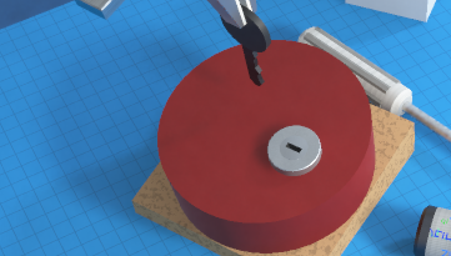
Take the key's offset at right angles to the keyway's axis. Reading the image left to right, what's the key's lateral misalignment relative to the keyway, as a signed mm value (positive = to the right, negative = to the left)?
-9.3 mm
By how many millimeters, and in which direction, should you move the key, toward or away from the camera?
37.7 mm toward the camera
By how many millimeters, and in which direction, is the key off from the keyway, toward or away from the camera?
37.7 mm away from the camera
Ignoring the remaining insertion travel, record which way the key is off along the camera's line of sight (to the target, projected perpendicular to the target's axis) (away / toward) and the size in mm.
Away, 37.7 mm
